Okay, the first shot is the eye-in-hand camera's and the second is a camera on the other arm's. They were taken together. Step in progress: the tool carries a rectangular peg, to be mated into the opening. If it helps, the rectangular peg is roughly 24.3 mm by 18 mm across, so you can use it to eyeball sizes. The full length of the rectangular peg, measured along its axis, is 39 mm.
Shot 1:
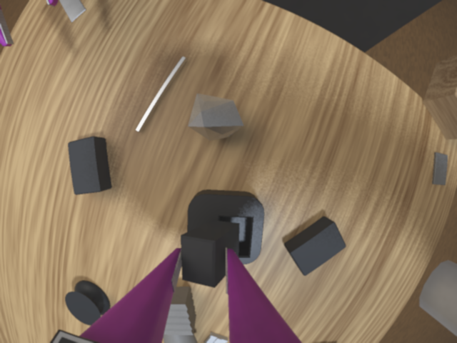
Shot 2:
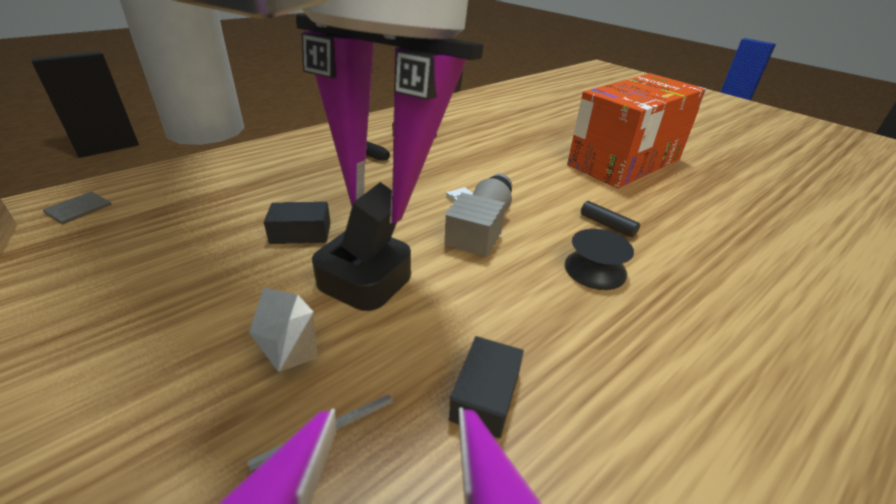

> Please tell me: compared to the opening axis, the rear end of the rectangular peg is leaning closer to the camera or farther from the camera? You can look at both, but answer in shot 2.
Closer
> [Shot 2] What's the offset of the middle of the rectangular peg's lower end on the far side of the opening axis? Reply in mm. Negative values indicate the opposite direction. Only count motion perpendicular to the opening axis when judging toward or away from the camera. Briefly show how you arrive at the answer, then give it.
Shot 2: tip at (365, 244), opening at (358, 246)
Shot 1: tip at (225, 240), opening at (234, 237)
Let g be the gap along the axis, d the offset away from shot 2's camera, and s the offset to the right in shot 2
s ≈ 4.6 mm
In shot 2 it looks 0.9 mm out along the axis: 0.81 g + 0.59 d - 0.01 s = 0.9
In shot 1 it looks 0.7 mm out along the axis: 0.36 g + 0.81 d + 0.46 s = 0.7
Solving: g = 3.6 mm, d = -3.4 mm
=> -3.4
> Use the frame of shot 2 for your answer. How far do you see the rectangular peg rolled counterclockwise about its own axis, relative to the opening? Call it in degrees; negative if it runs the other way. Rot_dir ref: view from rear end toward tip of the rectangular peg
2
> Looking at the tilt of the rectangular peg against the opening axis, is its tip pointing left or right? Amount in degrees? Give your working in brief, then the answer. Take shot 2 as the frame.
Tip at (365, 244)
30 mm back along its center line: (377, 211)
If it were straight, that would be at (362, 200)
The difference has a component of 13.8 px right
At about 1.84 px/mm, that's 13.8 / 1.84 = 7.5 mm
Its rear end leans asin(7.5 / 30) = 14° that way, so its tip points left
=> Left, 14°
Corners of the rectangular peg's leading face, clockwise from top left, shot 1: (214, 221), (238, 224), (237, 258), (213, 254)
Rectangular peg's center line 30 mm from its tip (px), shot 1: (204, 256)
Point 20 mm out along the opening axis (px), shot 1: (236, 250)
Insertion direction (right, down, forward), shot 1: [-0.03, -0.07, 1.00]
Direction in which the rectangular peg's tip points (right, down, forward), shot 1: [0.34, 0.00, 0.94]
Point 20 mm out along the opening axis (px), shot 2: (355, 218)
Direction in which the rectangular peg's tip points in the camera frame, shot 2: [-0.34, 0.60, 0.73]
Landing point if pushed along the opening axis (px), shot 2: (366, 249)
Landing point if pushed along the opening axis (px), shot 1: (225, 238)
